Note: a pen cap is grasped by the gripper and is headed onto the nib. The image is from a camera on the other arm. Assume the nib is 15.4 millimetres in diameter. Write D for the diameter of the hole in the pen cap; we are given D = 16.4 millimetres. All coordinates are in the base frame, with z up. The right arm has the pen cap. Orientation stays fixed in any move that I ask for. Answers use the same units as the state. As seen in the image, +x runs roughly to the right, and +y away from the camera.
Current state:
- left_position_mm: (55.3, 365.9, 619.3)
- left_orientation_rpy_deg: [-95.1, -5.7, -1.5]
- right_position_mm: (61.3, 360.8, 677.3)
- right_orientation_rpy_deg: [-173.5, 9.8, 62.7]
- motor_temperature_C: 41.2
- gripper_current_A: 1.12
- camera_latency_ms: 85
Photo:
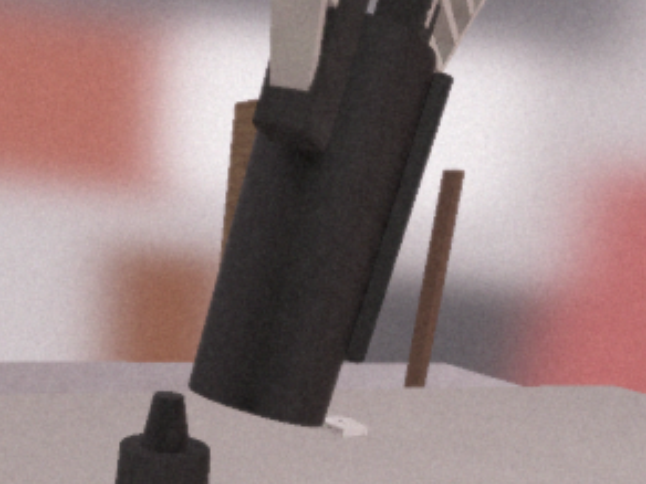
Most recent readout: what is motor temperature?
41.2 C

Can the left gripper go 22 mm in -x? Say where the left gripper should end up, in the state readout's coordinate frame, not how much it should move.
(33.3, 365.9, 619.3)
